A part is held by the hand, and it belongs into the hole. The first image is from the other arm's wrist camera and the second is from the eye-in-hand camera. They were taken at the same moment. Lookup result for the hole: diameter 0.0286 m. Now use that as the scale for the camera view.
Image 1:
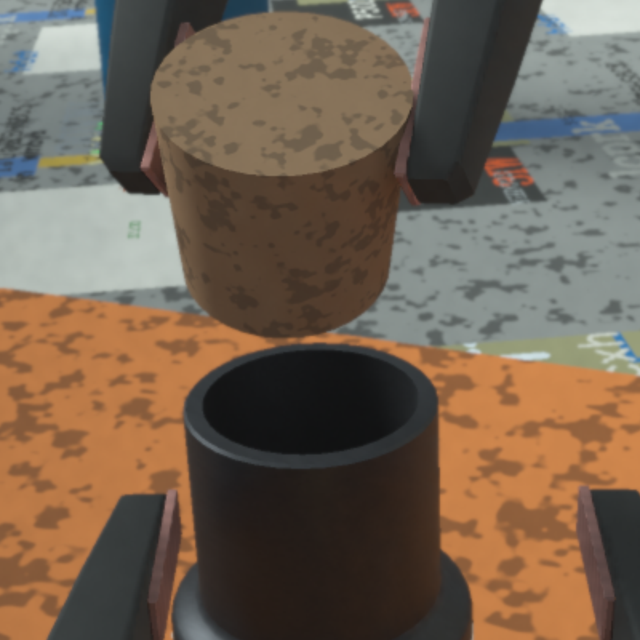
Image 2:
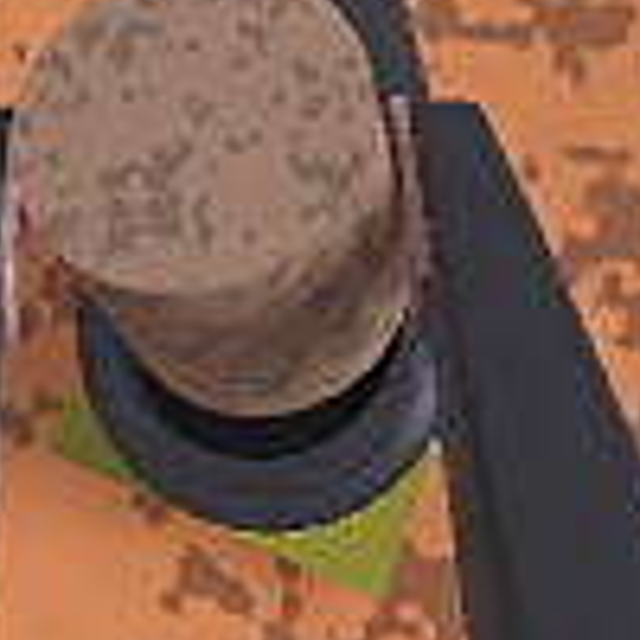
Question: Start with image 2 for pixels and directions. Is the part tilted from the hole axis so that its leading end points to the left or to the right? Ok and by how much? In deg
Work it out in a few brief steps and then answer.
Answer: Leading end at (263, 271)
20 mm back along its center line: (210, 162)
If it were straight, that would be at (253, 245)
The difference has a component of 42.0 px to the left
At about 12.46 px/mm, that's 42.0 / 12.46 = 3.4 mm
Its top leans asin(3.4 / 20) = 10° that way, so its leading end points to the right
Answer: right, 10°
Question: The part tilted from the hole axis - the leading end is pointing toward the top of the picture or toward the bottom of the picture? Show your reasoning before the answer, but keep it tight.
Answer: Leading end at (263, 271)
20 mm back along its center line: (210, 162)
If it were straight, that would be at (253, 245)
The difference has a component of 85.9 px toward the top of the picture
At about 12.63 px/mm, that's 85.9 / 12.63 = 6.8 mm
Its top leans asin(6.8 / 20) = 20° that way, so its leading end points toward the bottom of the picture
Answer: down
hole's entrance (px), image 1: (310, 398)
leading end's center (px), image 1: (286, 260)
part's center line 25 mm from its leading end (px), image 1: (282, 105)
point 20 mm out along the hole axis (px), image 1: (302, 259)
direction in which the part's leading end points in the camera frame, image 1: [0.02, 0.71, 0.71]
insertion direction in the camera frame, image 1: [0.06, 0.92, 0.39]
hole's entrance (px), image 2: (252, 304)
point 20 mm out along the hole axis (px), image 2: (243, 284)
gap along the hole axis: 20.0 mm
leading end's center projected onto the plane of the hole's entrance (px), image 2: (270, 292)
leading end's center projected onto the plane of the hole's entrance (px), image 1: (294, 400)
